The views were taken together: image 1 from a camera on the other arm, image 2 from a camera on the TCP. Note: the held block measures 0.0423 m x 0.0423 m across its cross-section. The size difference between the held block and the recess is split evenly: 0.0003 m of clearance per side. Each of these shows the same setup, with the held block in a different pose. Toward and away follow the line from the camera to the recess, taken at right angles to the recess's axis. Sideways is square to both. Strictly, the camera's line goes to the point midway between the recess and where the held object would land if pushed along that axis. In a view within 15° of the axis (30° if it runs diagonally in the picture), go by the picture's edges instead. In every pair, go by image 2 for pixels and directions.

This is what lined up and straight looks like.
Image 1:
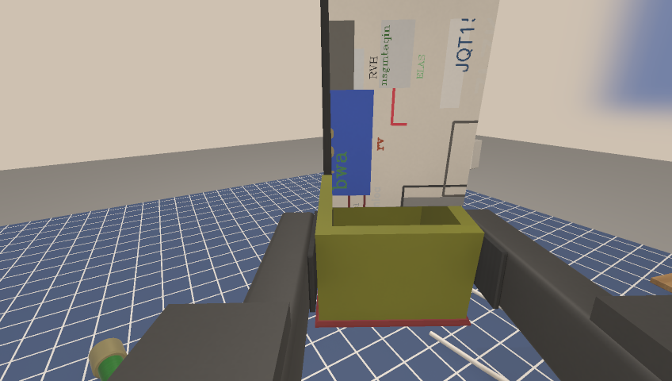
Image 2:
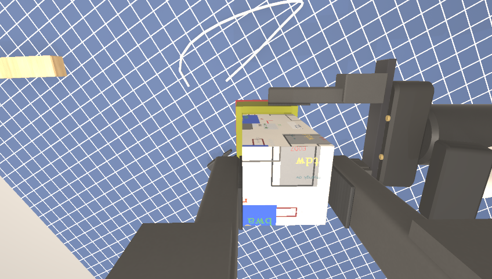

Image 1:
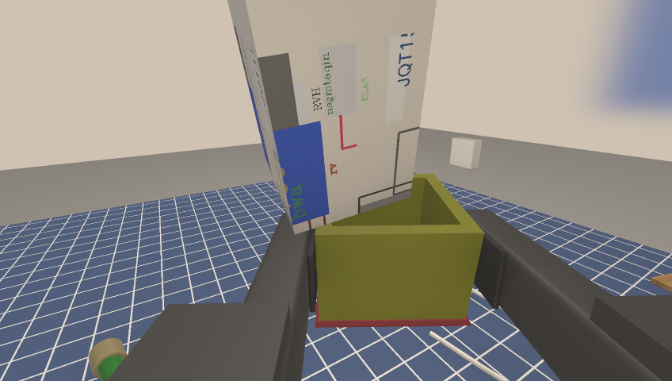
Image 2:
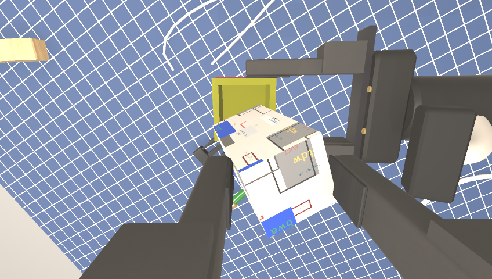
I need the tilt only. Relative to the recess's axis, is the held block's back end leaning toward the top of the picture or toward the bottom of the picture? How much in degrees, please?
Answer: 2 degrees down

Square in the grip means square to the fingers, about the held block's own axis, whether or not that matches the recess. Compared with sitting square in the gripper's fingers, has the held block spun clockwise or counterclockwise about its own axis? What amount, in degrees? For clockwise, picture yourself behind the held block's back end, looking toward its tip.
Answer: 21 degrees counterclockwise

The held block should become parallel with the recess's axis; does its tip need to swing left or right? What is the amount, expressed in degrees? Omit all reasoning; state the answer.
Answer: 15 degrees right

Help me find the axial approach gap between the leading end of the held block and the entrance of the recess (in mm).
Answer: 7.9

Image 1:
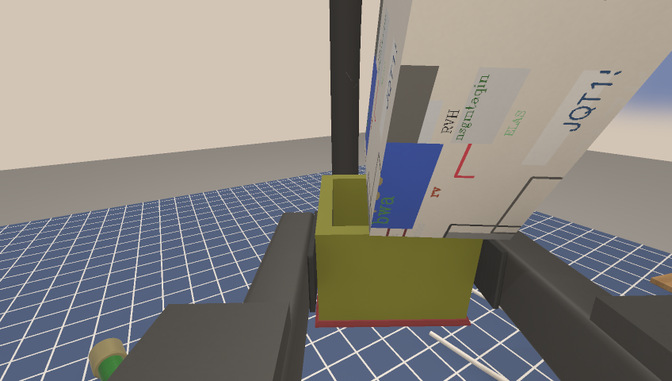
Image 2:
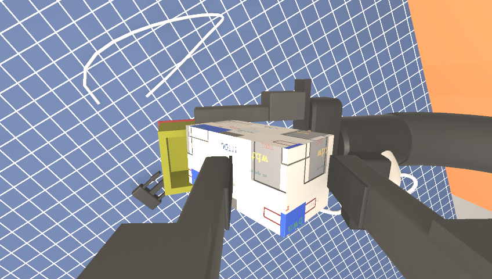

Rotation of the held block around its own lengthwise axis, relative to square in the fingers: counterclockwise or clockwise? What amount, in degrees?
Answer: 0 degrees

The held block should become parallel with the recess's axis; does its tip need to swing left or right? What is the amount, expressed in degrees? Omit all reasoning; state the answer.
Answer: 24 degrees right

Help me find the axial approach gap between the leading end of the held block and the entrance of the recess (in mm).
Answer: 9.9

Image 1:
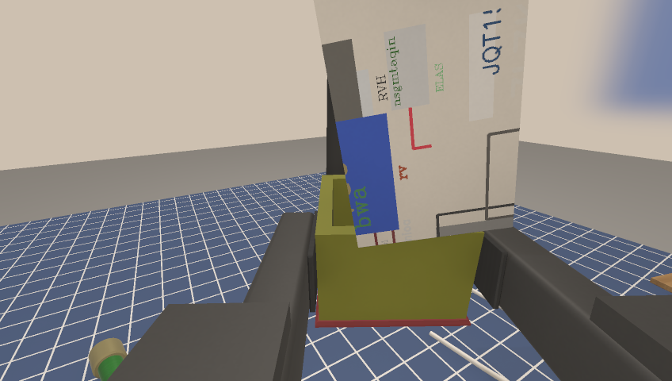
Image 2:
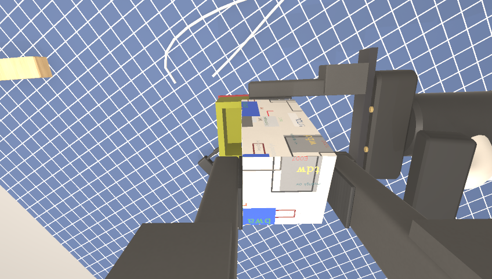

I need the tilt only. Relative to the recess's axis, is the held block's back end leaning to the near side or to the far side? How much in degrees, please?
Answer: 9 degrees to the far side

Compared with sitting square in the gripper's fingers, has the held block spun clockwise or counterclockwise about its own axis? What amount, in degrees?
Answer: 0 degrees

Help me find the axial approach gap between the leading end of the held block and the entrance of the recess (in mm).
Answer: 5.0

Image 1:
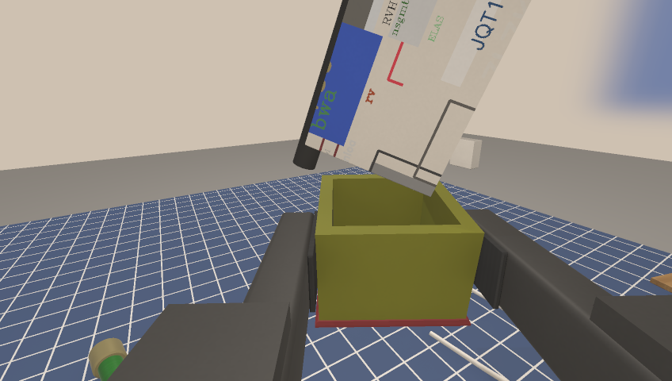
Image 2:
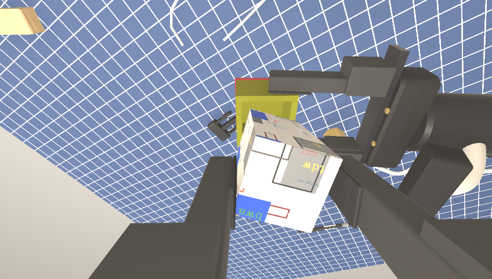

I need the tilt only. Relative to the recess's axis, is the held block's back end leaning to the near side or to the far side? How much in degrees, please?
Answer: 19 degrees to the near side

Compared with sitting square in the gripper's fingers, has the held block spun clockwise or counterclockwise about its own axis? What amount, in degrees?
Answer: 16 degrees clockwise

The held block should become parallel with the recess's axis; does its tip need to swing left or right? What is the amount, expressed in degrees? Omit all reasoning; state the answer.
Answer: 4 degrees right

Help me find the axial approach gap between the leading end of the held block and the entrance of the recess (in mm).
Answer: 17.0

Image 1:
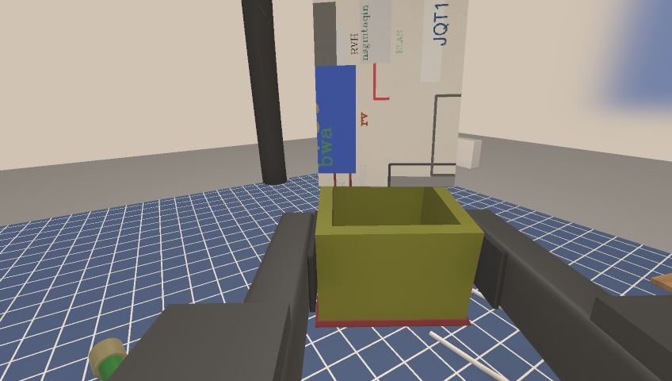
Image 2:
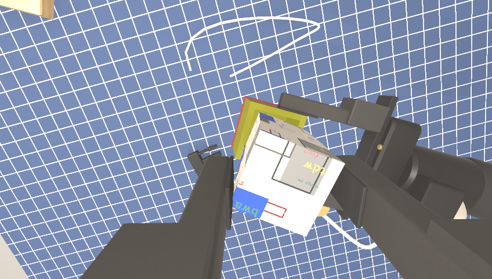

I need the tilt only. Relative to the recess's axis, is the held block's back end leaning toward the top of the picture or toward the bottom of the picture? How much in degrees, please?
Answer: 2 degrees up

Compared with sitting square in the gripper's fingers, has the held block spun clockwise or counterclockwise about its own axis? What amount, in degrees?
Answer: 22 degrees clockwise

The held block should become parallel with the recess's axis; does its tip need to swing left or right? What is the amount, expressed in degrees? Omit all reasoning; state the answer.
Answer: 10 degrees left

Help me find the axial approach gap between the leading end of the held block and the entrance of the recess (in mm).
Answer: 9.9
